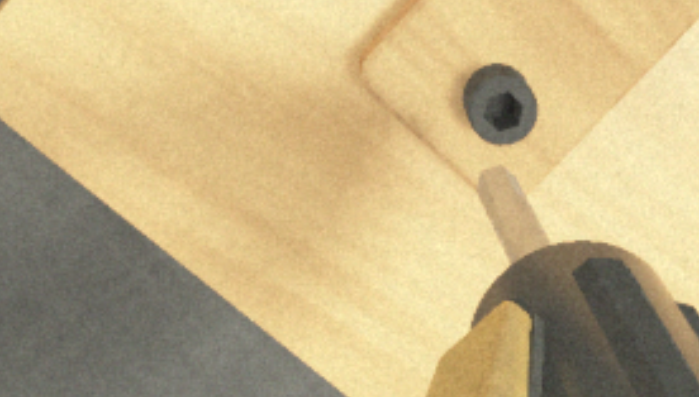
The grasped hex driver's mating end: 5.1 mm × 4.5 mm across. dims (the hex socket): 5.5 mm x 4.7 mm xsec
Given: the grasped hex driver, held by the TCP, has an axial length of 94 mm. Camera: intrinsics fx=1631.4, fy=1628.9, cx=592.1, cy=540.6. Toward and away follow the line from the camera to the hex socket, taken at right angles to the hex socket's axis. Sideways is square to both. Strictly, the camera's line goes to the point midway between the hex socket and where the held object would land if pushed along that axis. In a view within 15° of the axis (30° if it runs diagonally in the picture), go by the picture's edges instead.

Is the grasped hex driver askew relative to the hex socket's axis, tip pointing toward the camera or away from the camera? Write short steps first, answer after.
Tip at [495, 183]
50 mm back along its center line: [586, 367]
If it were straight, that would be at [558, 336]
The difference has a component of 40.0 px away from the camera
At about 9.54 px/mm, that's 40.0 / 9.54 = 4.2 mm
Its rear end leans asin(4.2 / 50) = 5° that way, so its tip points toward the camera
=> toward
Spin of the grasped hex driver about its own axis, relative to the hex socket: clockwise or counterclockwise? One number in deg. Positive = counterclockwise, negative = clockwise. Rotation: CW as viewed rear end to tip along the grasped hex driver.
1
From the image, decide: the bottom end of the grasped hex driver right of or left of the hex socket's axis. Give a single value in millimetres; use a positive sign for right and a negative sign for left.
-4.6
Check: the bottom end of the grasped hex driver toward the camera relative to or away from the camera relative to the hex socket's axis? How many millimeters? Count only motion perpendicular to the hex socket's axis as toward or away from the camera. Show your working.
Tip at [495, 183], hex socket at [503, 111]
Gap along the axis ≈ 19.6 mm
Pushed straight in, it lands at [477, 139]
Its miss has a component of 14.7 px away from the camera
Scale that way ≈ 7.52 px/mm
Offset = 14.7 / 7.52 = 2.0 mm
=> away, 2.0 mm
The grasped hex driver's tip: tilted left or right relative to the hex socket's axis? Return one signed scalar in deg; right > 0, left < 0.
-1
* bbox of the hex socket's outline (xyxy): [484, 92, 522, 131]
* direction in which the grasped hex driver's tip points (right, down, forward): [-0.22, -0.54, 0.81]
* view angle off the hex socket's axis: 16°
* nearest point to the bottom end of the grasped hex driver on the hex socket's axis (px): [523, 153]
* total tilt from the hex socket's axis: 5°
